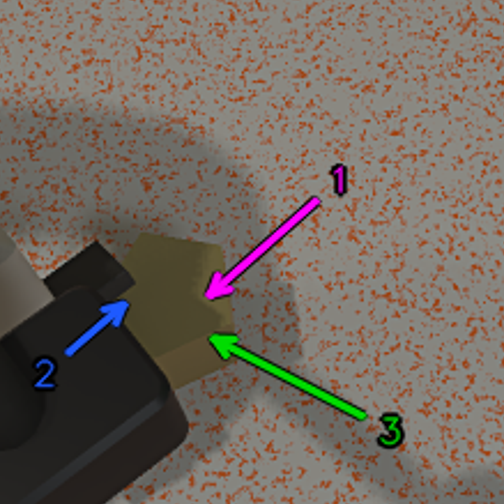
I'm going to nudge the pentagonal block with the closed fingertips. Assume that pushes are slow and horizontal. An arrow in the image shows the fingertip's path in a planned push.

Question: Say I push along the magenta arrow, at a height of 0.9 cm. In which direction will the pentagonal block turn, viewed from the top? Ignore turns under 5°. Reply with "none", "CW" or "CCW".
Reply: none
